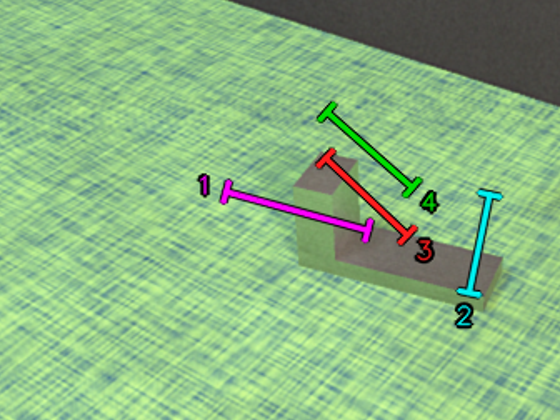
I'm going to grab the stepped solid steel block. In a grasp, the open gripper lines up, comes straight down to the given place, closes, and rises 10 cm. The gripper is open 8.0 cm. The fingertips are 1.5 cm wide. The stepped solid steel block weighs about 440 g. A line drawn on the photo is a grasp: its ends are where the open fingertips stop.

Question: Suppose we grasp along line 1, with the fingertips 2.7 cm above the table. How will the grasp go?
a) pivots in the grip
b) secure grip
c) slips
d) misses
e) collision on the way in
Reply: b
